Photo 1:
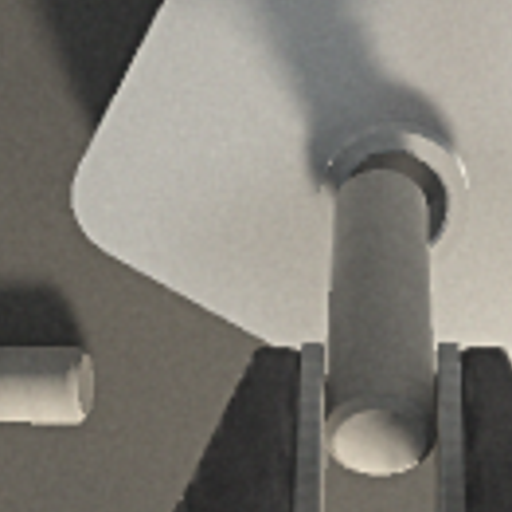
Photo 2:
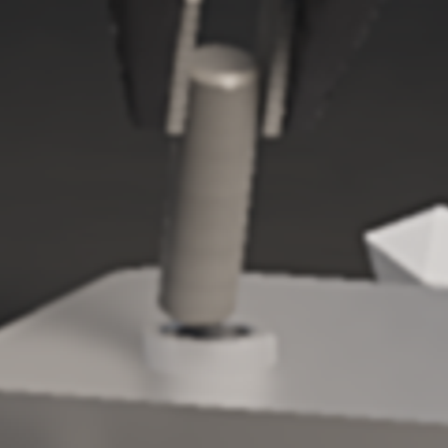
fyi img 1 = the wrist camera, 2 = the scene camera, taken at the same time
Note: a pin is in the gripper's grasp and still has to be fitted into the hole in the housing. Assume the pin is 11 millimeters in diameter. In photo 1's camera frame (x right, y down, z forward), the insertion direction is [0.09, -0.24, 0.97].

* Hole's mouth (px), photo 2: (208, 329)
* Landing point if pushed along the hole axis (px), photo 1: (381, 197)

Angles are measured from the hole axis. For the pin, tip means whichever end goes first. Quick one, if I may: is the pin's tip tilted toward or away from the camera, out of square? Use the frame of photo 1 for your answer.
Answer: Toward

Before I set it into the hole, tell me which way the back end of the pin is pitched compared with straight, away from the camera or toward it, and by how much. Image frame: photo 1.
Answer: Away from the camera by 18°
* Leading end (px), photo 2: (196, 311)
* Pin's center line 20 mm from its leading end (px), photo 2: (209, 185)
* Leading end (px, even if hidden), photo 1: (379, 203)

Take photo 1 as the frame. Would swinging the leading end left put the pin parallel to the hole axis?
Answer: No

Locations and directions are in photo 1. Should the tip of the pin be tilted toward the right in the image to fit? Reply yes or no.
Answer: yes
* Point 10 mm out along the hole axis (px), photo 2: (207, 259)
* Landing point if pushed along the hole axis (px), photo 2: (196, 328)
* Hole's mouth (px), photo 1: (394, 205)
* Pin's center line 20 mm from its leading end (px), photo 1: (380, 313)
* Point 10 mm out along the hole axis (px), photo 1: (390, 231)
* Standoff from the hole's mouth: 0.0025 m
